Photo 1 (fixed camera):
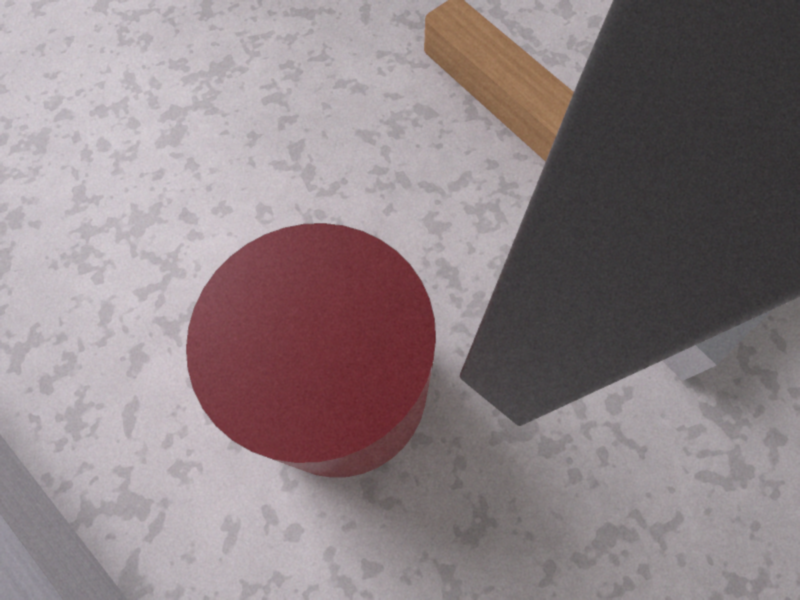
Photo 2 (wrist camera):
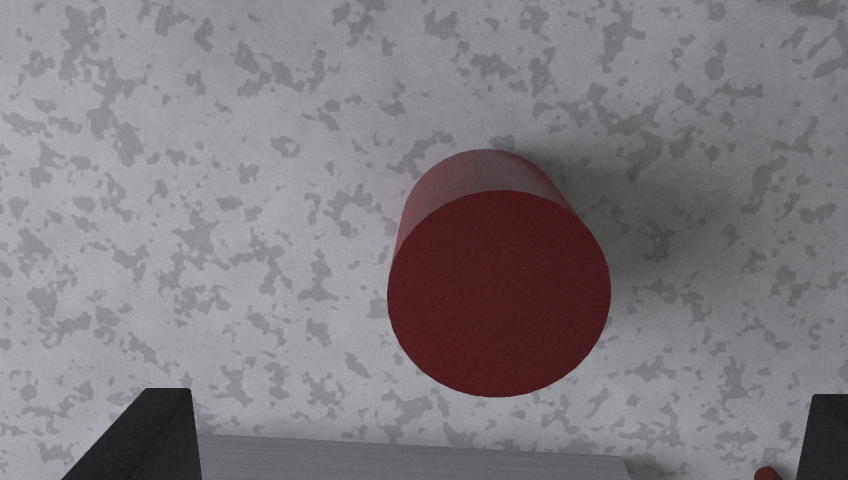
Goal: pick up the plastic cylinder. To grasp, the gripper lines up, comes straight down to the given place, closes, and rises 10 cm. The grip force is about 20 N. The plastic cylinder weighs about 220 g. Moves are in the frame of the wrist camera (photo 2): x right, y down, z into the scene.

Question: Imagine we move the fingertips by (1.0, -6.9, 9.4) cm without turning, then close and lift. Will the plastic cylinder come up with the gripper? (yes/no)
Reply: no
